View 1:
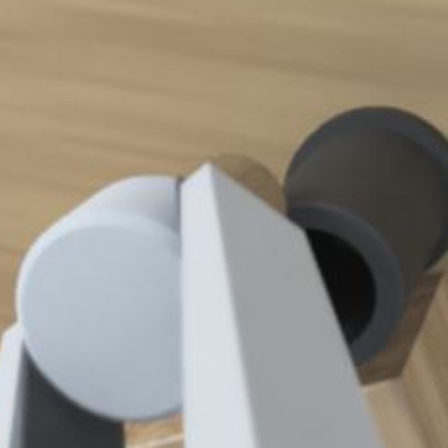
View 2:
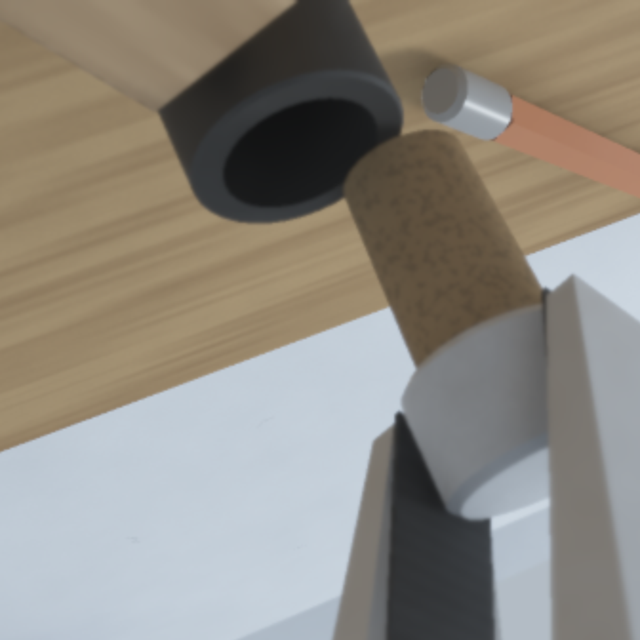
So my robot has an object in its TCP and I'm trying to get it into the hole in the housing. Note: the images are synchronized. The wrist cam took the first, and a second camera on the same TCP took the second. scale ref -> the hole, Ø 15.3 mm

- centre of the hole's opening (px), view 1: (309, 291)
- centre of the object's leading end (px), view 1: (230, 209)
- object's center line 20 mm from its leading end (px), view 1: (171, 267)
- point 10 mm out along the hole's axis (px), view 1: (286, 325)
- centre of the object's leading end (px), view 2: (403, 172)
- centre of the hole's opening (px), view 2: (301, 155)
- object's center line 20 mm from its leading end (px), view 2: (484, 338)
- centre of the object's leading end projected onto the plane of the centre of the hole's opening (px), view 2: (402, 170)
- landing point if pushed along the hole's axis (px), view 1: (230, 208)
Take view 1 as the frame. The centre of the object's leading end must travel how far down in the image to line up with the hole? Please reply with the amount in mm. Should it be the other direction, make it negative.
8.7
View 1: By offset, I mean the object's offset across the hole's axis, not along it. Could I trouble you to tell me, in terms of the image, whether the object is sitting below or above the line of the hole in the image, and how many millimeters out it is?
Above, 8.7 mm
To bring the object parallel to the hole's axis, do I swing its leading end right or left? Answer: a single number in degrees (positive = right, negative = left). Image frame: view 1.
1
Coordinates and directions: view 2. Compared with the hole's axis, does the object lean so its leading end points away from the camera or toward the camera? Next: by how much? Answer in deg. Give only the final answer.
1° toward
